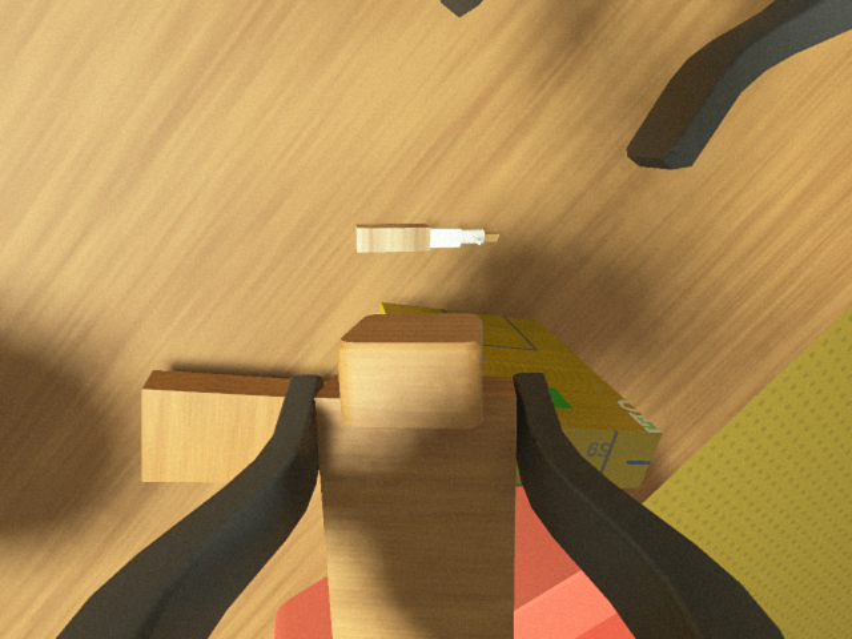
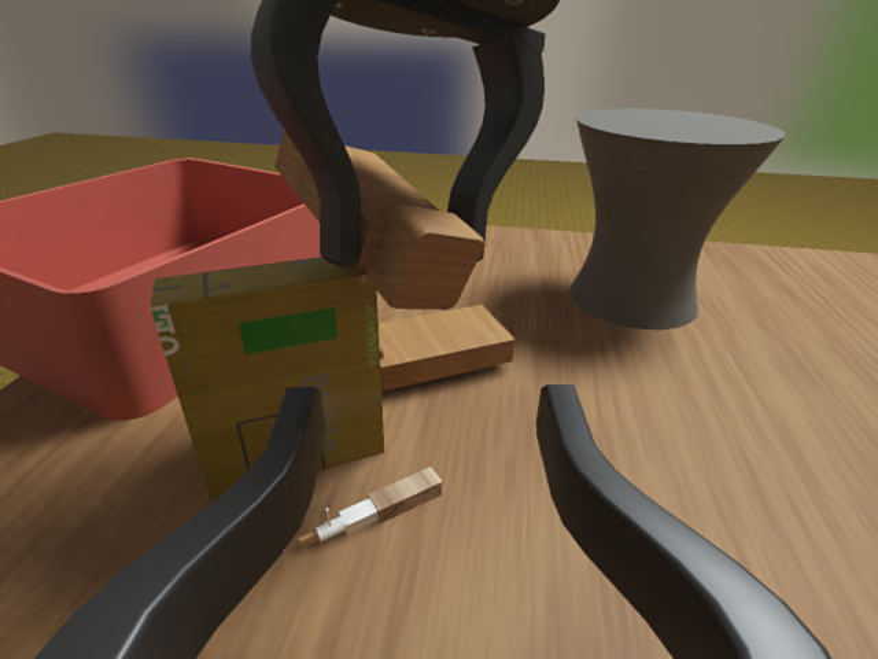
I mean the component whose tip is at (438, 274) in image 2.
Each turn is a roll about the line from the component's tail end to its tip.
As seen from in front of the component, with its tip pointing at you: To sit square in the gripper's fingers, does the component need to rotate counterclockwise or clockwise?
Counterclockwise
